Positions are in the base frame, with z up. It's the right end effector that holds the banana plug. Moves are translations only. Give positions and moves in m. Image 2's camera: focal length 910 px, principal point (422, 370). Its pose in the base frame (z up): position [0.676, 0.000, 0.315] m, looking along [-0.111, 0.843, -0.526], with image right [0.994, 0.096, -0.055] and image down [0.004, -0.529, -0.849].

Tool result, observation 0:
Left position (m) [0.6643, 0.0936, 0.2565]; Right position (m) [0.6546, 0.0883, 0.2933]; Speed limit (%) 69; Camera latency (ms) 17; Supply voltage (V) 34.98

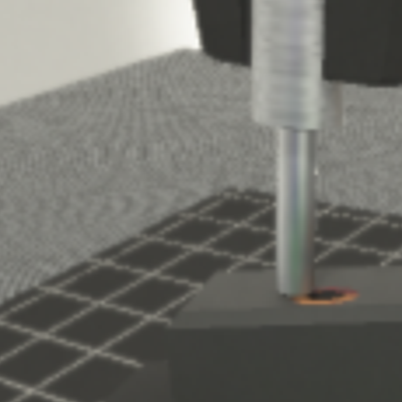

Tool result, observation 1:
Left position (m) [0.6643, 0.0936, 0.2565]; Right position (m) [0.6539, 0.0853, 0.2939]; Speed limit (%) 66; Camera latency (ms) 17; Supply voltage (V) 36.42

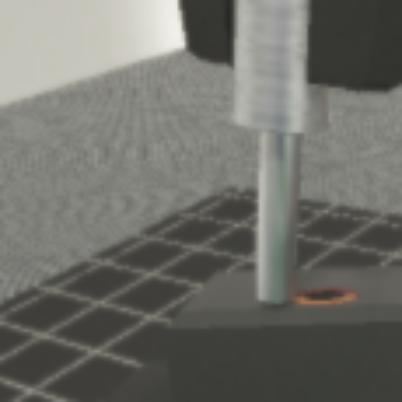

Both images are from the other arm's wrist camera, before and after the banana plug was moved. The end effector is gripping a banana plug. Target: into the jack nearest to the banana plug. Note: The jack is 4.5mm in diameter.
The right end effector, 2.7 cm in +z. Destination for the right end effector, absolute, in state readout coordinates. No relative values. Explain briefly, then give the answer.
Now at [0.6539, 0.0853, 0.2939]
Move by [0.0000, 0.0000, 0.0270]
x: 0.6539 + 0.0000 = 0.6539
y: 0.0853 + 0.0000 = 0.0853
z: 0.2939 + 0.0270 = 0.3209
So: [0.6539, 0.0853, 0.3209]
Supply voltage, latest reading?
36.42 V
